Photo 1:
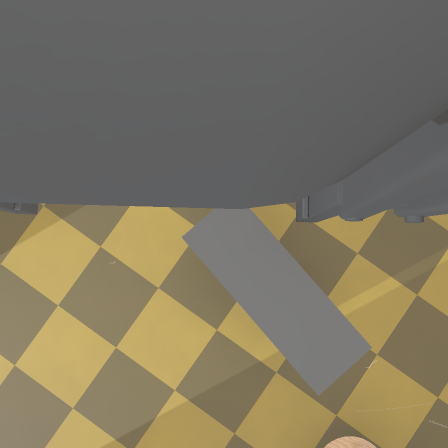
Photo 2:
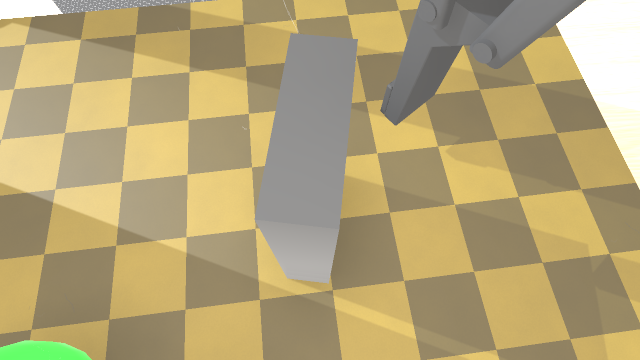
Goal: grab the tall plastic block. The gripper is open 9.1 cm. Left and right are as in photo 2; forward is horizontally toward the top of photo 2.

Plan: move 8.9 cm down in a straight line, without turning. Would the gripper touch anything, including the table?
No
